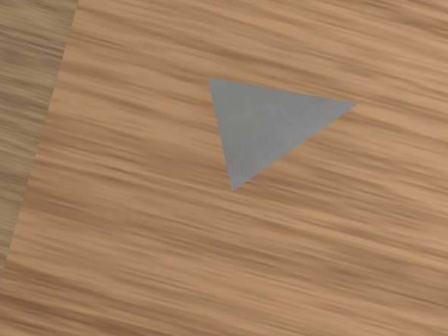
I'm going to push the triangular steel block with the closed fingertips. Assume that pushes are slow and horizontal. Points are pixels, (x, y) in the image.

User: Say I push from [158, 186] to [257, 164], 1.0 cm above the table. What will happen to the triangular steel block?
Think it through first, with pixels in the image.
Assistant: In the image, it goes mostly right.
The center of mass is at [267, 124].
The push's line passes below the center of mass.
Pushing right, below the center of mass, turns it counterclockwise.
Answer: It slides, and turns counterclockwise by about 30° (seen from above).
